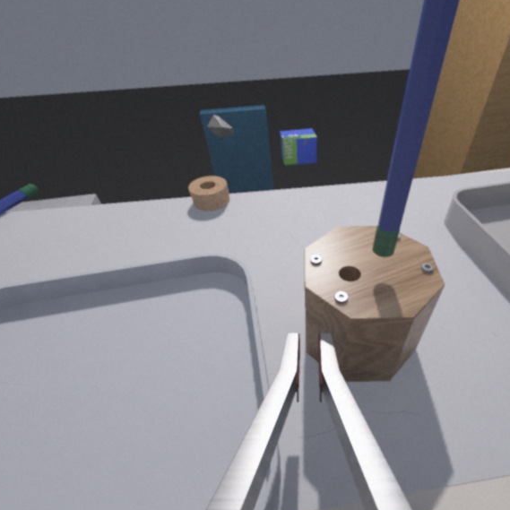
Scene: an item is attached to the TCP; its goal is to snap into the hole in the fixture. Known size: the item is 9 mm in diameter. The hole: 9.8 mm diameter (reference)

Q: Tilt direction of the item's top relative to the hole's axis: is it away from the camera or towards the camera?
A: Away
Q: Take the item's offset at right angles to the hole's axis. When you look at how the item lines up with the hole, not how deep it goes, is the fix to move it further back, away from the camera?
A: No
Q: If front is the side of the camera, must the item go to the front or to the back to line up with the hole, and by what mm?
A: To the front, 4.8 mm.
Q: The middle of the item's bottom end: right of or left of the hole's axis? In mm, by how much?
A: 12.0 mm right
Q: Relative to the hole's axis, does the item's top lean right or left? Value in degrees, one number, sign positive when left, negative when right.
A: -1
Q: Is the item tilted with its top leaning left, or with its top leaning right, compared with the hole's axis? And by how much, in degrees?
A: 1° right
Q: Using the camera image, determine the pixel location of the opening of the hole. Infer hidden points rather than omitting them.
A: (349, 273)
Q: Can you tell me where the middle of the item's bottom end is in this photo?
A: (382, 252)
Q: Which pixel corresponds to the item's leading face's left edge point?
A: (374, 251)
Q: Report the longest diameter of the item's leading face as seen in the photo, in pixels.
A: 17
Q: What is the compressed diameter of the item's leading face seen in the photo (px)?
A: 9
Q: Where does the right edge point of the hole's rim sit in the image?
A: (361, 275)
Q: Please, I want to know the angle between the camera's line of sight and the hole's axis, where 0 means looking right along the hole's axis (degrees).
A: 45
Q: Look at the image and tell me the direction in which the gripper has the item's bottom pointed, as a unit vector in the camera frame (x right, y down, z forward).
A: [-0.04, 0.76, 0.65]
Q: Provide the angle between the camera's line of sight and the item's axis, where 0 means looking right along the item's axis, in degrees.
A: 56
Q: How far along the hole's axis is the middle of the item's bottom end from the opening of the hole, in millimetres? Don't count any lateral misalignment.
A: 10.4 mm
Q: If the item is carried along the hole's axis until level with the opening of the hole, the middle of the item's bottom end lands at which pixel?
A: (378, 270)
